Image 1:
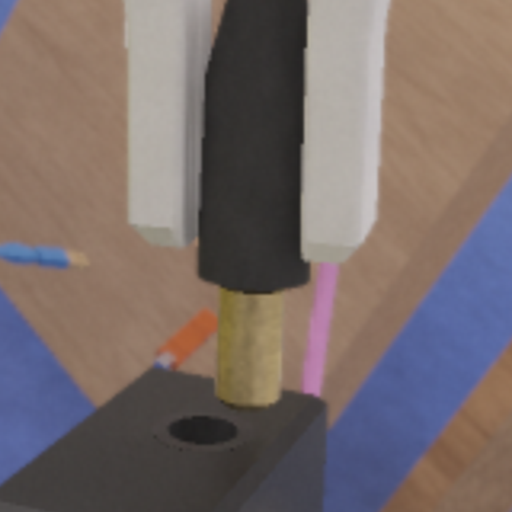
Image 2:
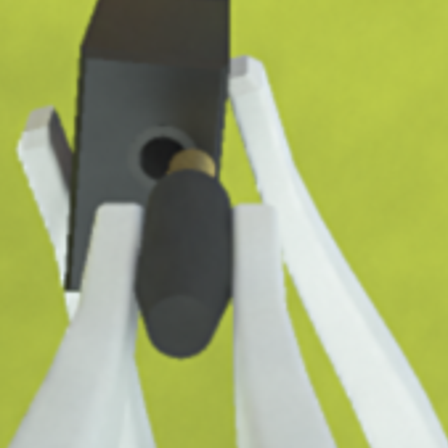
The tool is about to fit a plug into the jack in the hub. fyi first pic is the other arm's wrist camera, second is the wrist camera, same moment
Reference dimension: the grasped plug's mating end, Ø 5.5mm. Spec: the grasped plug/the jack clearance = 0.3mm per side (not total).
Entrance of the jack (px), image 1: (203, 430)
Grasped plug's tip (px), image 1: (246, 404)
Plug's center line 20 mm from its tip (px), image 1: (258, 169)
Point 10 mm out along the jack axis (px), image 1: (206, 318)
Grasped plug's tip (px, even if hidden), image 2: (192, 168)
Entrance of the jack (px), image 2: (163, 158)
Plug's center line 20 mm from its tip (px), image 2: (186, 248)
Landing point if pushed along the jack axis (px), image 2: (193, 157)
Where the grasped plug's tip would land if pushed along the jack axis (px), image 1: (245, 436)
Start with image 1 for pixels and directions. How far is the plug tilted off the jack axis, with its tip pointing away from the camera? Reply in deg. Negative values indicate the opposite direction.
-3
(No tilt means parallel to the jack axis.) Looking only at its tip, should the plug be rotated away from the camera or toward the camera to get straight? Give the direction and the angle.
Away from the camera, 3°
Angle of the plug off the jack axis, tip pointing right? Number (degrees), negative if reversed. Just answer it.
-1
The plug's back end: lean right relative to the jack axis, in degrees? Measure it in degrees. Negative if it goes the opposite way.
1
